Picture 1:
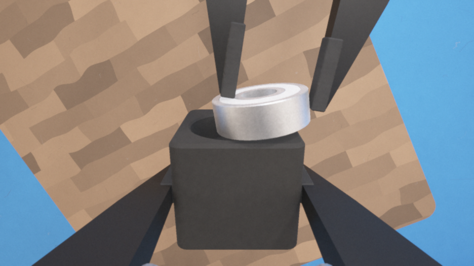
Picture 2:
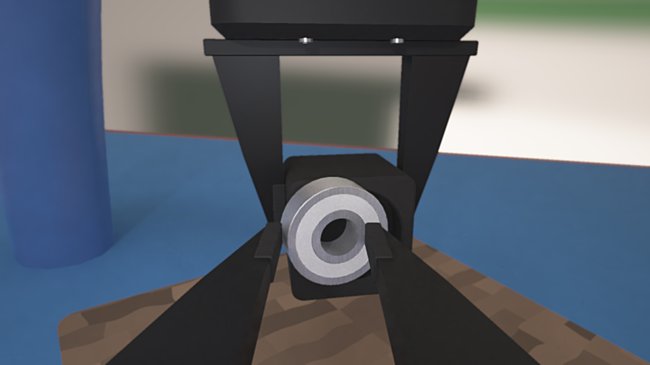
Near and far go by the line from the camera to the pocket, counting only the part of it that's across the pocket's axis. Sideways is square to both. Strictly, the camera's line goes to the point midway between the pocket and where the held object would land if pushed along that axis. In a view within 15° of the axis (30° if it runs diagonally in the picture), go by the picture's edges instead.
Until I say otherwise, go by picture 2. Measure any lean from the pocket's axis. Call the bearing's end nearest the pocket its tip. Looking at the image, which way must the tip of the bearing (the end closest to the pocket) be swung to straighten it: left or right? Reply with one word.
right
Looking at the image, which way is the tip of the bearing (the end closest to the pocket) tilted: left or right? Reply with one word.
left
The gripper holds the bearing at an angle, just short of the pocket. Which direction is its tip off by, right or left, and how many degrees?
Left, 8 degrees
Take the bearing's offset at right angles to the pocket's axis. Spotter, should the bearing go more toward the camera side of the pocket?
No
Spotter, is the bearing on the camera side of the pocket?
Yes
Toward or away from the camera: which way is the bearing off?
Toward the camera
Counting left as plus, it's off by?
7 mm
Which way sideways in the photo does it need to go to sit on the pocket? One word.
right
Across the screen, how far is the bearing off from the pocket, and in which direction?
7 mm to the left
